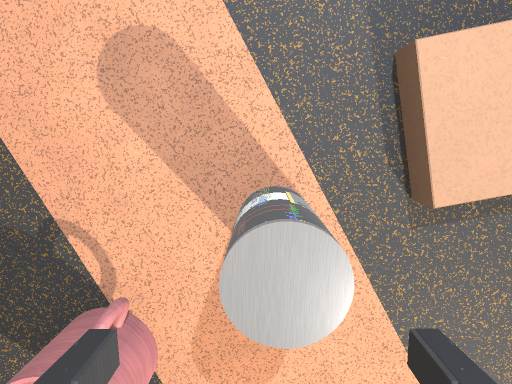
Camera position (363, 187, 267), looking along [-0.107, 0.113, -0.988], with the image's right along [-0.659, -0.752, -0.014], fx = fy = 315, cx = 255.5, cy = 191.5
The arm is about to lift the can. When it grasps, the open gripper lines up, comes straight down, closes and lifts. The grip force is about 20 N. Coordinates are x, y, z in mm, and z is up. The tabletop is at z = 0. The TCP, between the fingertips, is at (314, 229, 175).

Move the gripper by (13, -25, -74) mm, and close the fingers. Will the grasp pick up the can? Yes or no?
No
